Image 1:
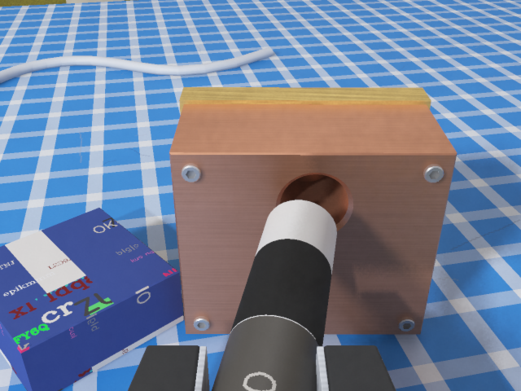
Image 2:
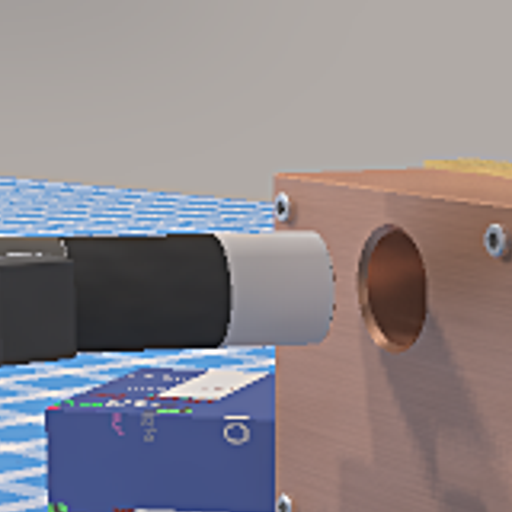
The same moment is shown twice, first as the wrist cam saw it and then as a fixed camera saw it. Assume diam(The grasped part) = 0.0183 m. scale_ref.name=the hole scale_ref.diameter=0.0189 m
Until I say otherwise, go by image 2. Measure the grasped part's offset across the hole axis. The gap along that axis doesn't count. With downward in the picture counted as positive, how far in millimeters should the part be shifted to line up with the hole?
+1.0 mm
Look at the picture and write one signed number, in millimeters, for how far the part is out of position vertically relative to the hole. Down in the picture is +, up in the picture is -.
-1.0 mm
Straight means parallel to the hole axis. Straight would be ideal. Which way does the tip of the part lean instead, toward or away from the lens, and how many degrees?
Toward the lens, 10.2°
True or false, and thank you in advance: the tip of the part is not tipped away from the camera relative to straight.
True
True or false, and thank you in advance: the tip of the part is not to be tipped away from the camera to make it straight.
False
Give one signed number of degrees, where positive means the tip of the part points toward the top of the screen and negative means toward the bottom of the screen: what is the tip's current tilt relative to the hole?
-2.3
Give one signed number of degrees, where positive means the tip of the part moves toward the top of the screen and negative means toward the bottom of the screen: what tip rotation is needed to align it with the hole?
2.3
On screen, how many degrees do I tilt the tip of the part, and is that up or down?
2.3°, up
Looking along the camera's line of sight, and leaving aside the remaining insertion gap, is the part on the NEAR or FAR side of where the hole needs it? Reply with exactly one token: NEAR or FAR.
FAR
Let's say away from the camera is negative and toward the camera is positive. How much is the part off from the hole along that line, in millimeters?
-4.3 mm
